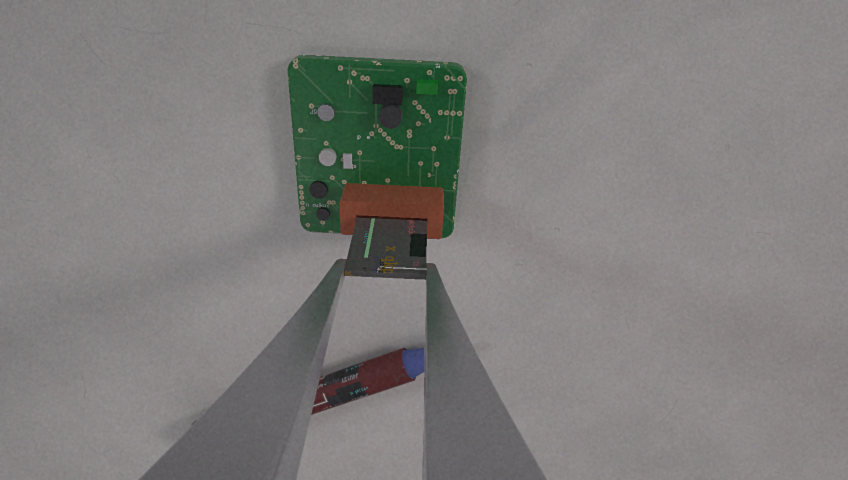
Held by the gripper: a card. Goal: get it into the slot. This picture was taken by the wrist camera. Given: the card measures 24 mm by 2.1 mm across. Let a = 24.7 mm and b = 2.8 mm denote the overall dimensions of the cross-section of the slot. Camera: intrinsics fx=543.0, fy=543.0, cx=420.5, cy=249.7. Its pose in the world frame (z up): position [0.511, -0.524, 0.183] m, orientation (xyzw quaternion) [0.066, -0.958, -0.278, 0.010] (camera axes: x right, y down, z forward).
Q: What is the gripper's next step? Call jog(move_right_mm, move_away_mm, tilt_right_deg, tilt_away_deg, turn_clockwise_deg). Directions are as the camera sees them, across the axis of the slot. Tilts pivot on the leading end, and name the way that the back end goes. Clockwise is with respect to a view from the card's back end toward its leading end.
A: jog(-0.2, 0.1, 0, 0, 0)

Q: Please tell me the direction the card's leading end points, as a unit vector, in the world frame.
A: [0.00, 0.00, -1.00]

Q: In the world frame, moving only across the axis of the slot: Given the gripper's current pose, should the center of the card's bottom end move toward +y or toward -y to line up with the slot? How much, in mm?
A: 0.1 mm +y

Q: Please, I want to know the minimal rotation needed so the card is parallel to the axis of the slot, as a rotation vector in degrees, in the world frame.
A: [0, 0, 0]
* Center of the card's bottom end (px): x=391, y=221
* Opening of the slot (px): x=391, y=220
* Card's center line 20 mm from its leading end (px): x=387, y=253
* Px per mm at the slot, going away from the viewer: 2.5
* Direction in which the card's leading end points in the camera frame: [0.02, -0.53, 0.85]
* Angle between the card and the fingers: 4.0°
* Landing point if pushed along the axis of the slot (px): x=392, y=220
